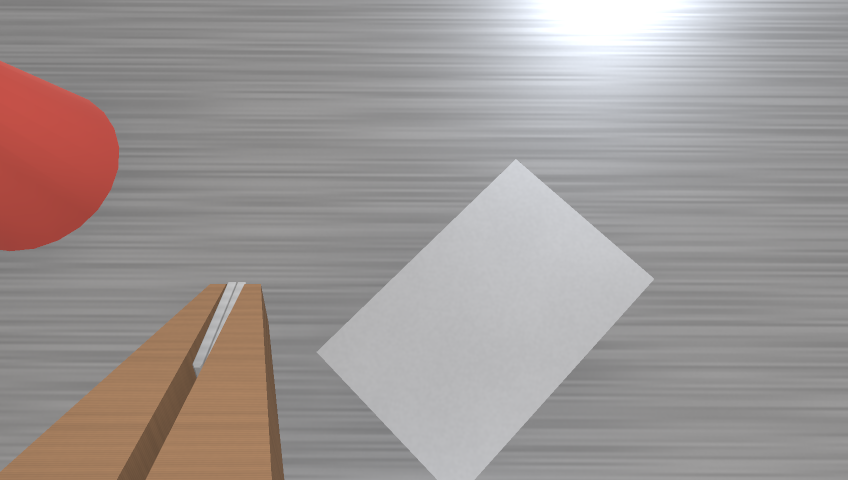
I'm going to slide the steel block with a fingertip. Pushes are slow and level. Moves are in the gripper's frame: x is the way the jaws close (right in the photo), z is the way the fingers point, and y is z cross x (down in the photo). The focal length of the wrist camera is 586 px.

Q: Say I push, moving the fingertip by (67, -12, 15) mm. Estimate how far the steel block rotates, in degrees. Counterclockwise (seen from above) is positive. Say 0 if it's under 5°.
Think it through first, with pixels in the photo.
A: The push goes from (241, 299) to (549, 215).
In the photo, it goes mostly right.
The center of mass is at (478, 331). Projected to the push's height, it's at (476, 335).
The push's line passes above the center of mass.
Pushing right, above the center of mass, turns it clockwise.
Answer: -16
